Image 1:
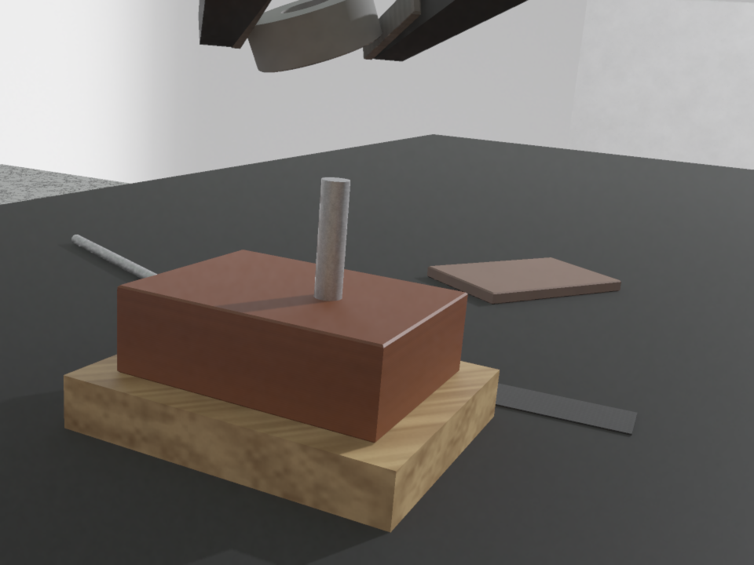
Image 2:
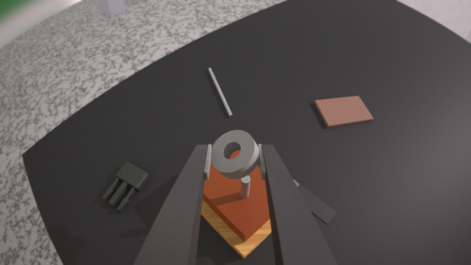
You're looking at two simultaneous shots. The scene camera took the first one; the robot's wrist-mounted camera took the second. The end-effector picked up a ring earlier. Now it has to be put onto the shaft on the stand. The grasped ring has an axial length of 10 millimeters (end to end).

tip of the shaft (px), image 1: x=335, y=179
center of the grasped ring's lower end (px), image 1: x=320, y=51
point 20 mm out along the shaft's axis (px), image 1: x=341, y=93
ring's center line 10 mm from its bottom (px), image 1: x=307, y=7
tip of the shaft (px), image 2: x=245, y=179
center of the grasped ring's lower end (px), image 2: x=238, y=158
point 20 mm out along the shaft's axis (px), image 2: x=246, y=165
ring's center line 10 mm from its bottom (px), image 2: x=231, y=150
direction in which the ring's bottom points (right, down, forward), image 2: [0.38, 0.54, 0.75]
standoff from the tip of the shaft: 29.1 mm
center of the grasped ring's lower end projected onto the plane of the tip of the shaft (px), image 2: x=237, y=179
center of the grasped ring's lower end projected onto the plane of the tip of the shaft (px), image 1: x=312, y=179

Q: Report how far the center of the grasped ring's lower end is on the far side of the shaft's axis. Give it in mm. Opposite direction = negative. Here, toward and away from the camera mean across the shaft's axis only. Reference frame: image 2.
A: -0.5

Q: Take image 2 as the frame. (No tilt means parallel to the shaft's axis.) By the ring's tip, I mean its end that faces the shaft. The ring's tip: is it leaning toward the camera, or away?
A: away

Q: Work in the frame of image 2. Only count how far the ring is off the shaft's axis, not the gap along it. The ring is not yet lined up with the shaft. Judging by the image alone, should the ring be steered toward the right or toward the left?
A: Toward the right

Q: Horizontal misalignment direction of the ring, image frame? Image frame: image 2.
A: left
